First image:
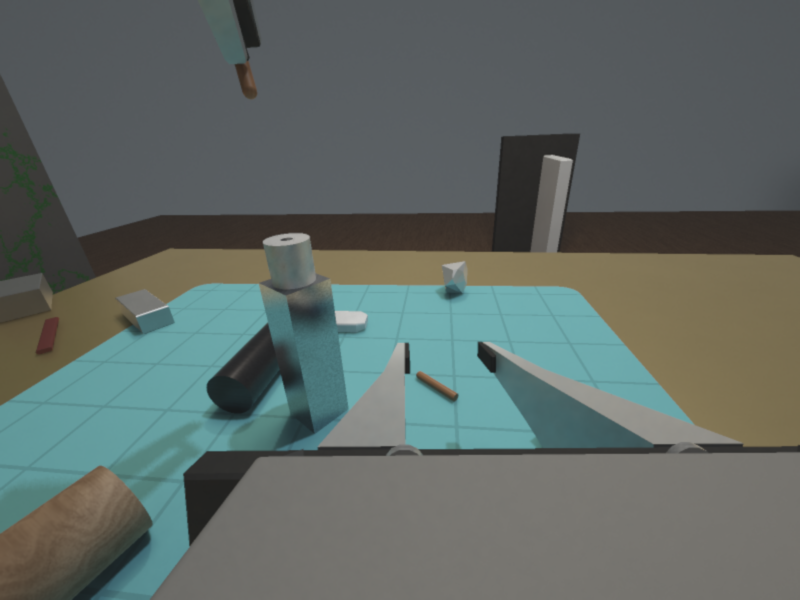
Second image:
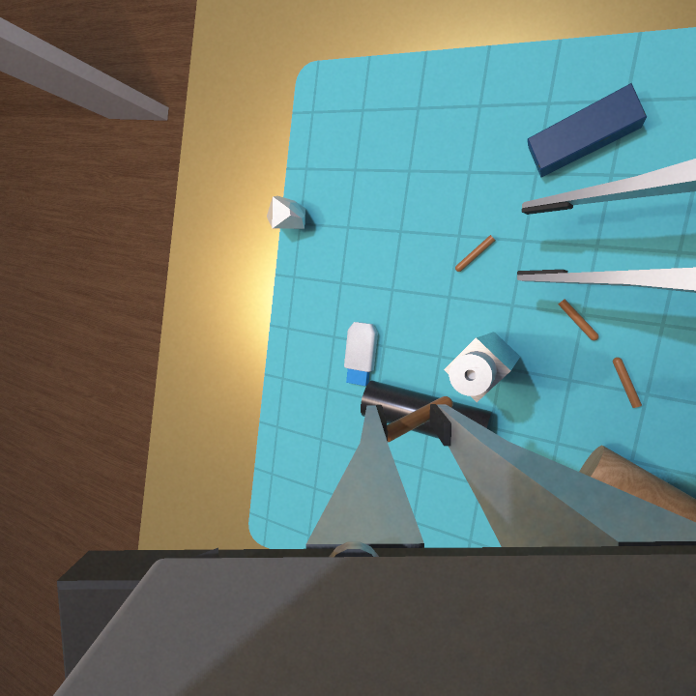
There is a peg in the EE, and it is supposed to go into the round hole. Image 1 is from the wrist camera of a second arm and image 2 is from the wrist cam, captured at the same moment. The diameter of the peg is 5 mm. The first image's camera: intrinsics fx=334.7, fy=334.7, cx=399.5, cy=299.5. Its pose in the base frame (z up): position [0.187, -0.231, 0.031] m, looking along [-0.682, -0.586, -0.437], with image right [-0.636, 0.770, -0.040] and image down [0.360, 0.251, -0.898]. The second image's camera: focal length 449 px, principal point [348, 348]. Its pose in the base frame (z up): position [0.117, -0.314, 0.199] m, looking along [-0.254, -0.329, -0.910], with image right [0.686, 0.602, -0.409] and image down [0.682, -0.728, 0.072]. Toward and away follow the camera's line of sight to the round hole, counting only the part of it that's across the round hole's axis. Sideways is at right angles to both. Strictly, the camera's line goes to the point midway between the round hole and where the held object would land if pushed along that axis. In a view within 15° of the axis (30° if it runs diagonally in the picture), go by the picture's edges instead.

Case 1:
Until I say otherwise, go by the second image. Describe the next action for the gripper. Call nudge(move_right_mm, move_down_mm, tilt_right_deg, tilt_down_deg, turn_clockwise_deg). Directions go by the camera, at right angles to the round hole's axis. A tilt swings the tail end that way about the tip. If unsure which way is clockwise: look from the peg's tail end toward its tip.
nudge(-1.4, -2.3, 30, -14, 0)
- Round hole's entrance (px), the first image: [286, 239]
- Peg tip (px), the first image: [251, 97]
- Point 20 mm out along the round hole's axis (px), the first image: [277, 189]
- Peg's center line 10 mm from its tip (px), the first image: [244, 71]
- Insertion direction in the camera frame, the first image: [0.04, 0.90, 0.44]
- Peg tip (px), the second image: [450, 400]
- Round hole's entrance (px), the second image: [470, 375]
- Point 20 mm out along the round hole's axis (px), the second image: [462, 381]
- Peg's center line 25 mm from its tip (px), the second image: [396, 428]
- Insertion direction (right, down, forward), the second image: [0.41, -0.07, 0.91]
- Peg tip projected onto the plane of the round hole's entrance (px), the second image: [473, 380]
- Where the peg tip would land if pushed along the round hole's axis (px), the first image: [280, 240]
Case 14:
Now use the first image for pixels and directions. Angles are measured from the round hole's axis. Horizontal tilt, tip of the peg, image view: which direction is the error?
Right
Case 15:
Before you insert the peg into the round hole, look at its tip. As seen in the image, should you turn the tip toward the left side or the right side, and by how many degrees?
The left side, 4.4 degrees
